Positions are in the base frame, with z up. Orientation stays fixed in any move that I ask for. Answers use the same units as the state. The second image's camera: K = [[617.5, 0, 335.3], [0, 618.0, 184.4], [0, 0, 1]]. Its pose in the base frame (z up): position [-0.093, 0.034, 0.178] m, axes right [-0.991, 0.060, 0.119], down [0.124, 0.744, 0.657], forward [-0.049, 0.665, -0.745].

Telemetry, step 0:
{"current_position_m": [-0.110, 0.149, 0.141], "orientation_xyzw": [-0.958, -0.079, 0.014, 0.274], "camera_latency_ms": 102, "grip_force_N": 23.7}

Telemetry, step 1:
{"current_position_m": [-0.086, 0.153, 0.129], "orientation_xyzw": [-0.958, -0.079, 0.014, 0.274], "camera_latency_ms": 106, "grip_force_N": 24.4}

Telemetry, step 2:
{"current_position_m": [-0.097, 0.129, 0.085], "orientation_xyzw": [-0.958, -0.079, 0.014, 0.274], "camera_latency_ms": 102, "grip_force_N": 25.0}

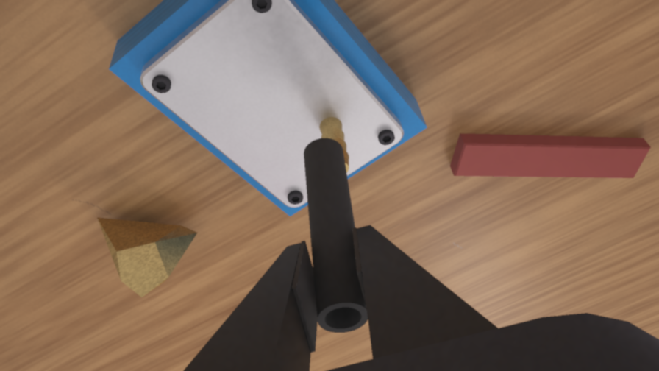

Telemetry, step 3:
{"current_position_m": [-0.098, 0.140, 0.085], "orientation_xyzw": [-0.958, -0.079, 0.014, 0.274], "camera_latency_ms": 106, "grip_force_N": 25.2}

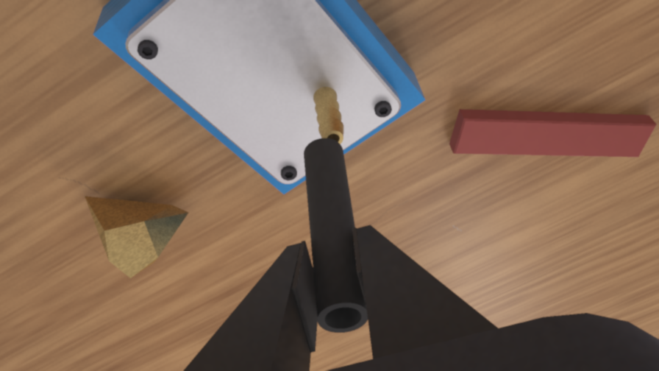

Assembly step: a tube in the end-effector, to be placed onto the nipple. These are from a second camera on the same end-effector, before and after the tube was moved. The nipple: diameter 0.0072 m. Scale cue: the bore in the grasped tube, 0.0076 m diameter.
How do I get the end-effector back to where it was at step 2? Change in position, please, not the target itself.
[0.001, -0.011, 0.000]
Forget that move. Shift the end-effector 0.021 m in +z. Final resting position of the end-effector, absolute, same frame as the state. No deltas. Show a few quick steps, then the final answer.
Now at [-0.098, 0.140, 0.085]
Move by [0.000, 0.000, 0.021]
x: -0.098 + 0.000 = -0.098
y: 0.140 + 0.000 = 0.140
z: 0.085 + 0.021 = 0.106
Answer: [-0.098, 0.140, 0.106]
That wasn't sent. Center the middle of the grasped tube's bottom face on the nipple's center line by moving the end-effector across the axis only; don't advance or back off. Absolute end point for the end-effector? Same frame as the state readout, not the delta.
[-0.101, 0.140, 0.085]
